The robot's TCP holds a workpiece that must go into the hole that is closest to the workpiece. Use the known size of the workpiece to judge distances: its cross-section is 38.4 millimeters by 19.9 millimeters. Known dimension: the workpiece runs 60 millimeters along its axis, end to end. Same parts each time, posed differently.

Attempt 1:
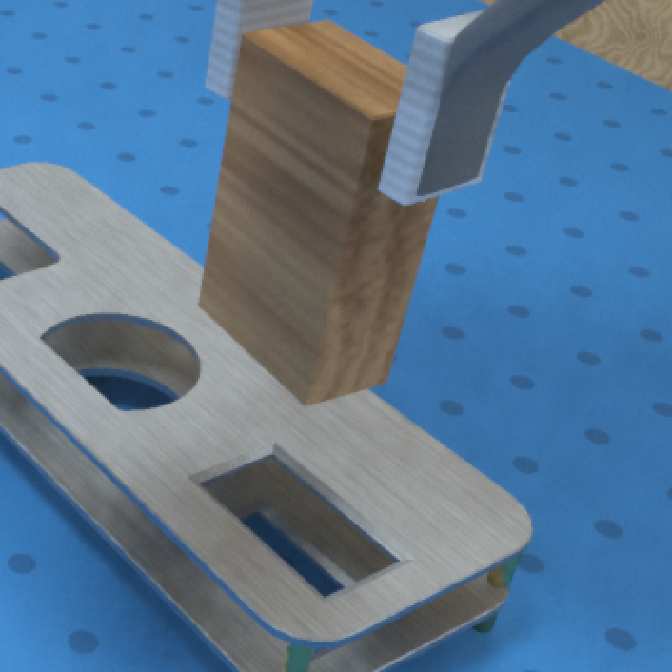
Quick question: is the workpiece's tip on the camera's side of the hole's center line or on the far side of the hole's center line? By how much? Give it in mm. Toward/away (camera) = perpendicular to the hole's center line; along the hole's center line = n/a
far side, 18 mm
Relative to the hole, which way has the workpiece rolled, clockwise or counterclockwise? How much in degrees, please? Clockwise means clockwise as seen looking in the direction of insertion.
clockwise, 6.1°
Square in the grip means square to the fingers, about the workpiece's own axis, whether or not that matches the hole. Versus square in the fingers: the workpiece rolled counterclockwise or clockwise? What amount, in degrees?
clockwise, 6.1°
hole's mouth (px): (297, 516)
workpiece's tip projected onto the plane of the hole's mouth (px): (264, 455)
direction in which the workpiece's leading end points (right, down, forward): [-0.05, 0.78, 0.63]

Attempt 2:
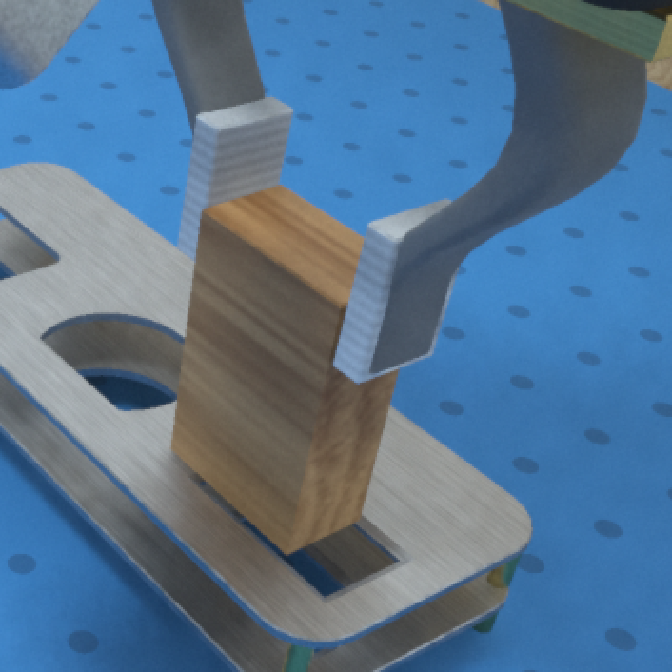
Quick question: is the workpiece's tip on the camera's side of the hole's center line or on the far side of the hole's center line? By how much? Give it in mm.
far side, 7 mm
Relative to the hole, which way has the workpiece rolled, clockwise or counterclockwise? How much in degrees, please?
clockwise, 0.4°
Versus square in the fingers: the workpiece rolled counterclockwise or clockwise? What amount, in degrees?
0.0°
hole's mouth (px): (297, 516)
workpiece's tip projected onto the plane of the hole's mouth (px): (261, 486)
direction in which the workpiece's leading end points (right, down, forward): [-0.02, 0.77, 0.64]
